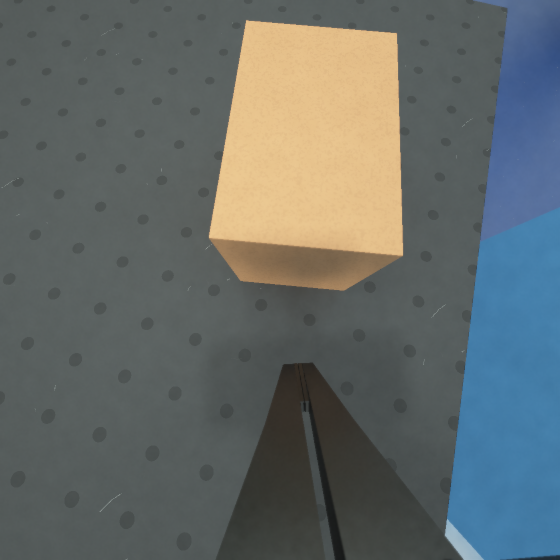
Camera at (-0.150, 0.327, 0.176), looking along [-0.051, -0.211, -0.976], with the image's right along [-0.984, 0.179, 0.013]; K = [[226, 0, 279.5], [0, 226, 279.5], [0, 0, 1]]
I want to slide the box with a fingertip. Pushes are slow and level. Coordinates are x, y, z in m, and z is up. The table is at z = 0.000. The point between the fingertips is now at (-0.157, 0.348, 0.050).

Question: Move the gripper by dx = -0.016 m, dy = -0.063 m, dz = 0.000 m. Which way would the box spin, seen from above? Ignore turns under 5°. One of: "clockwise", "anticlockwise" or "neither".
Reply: neither
